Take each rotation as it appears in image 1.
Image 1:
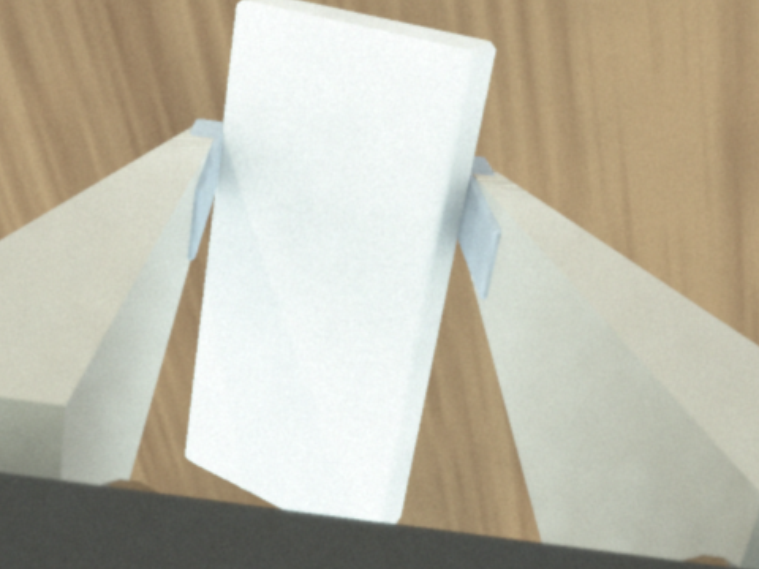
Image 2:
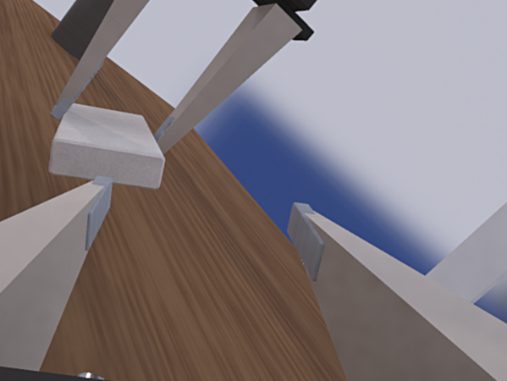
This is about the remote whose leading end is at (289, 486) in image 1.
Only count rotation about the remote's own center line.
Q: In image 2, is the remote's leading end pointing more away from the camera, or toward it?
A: Toward
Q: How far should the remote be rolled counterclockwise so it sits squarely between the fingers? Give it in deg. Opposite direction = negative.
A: 28.2
